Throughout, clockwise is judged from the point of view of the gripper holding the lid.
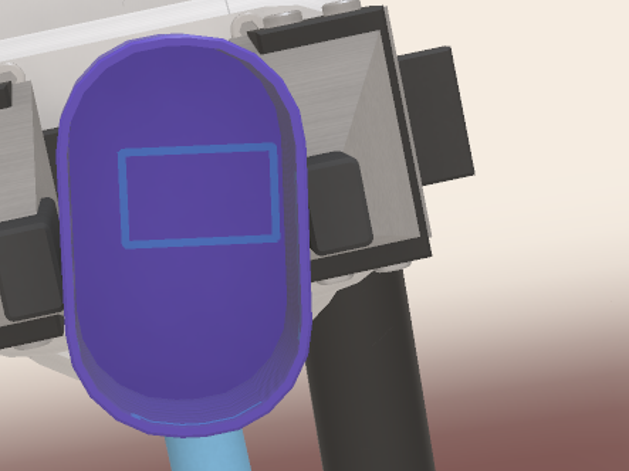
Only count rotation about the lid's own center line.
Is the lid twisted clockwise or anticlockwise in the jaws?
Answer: anticlockwise

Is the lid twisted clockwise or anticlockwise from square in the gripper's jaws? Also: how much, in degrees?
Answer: anticlockwise, 10 degrees

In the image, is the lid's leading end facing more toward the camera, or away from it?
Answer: toward
